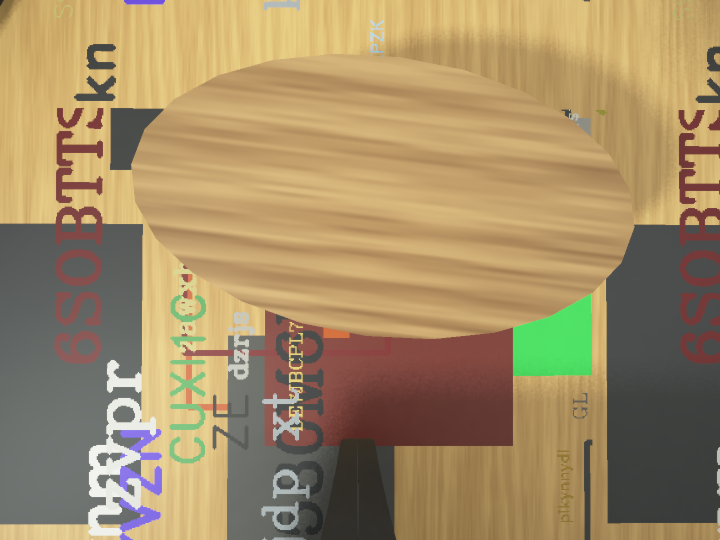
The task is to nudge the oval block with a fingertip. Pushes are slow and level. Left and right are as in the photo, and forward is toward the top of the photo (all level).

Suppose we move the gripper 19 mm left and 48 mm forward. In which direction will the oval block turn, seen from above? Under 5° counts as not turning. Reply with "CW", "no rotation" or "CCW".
CW
